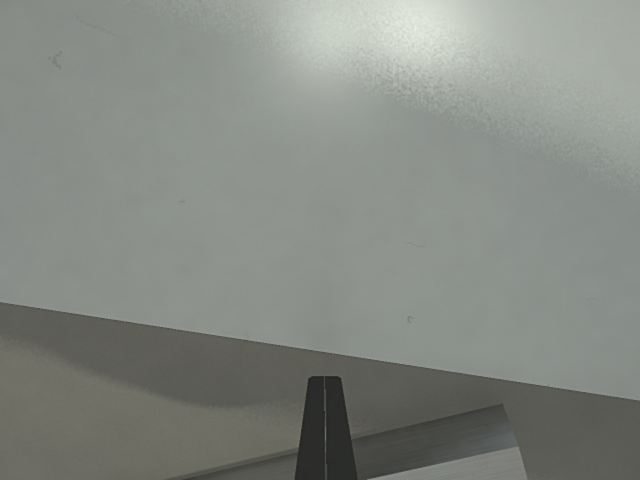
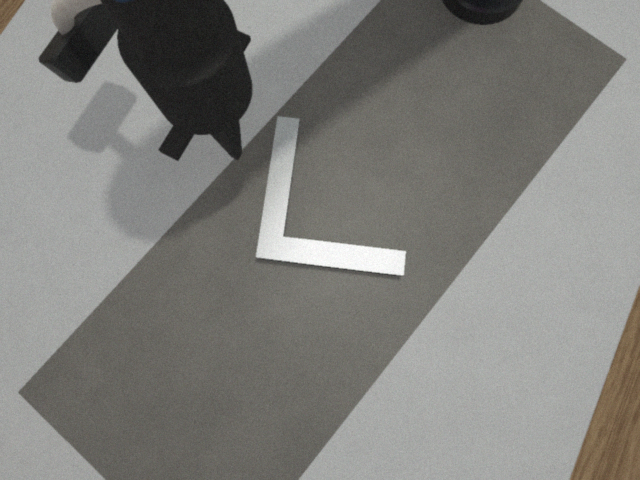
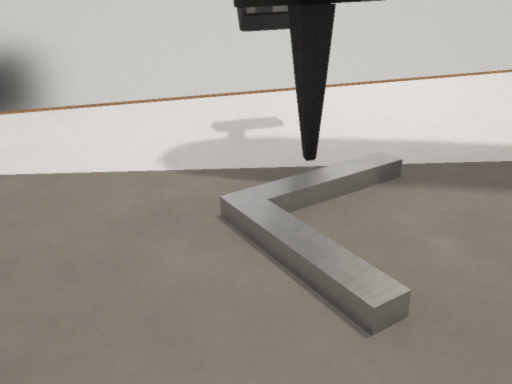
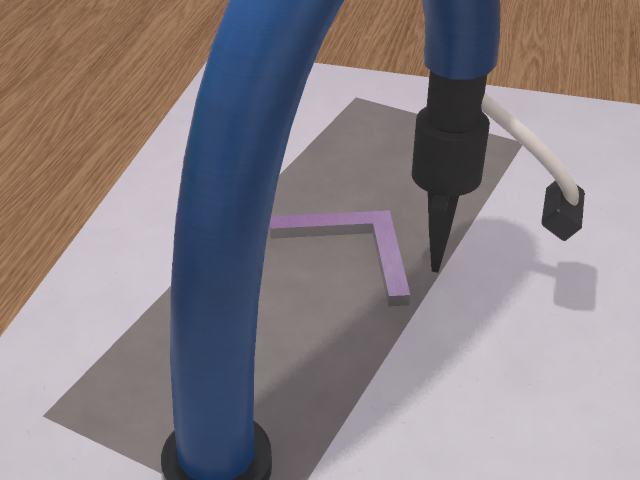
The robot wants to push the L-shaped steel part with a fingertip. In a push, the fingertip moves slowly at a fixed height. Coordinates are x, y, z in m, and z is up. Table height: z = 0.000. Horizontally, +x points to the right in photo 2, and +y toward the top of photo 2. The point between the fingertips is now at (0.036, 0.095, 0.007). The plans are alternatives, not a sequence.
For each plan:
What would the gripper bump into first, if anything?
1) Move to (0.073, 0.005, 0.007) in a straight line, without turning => The L-shaped steel part
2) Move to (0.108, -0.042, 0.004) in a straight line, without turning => The L-shaped steel part
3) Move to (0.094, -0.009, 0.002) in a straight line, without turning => The L-shaped steel part
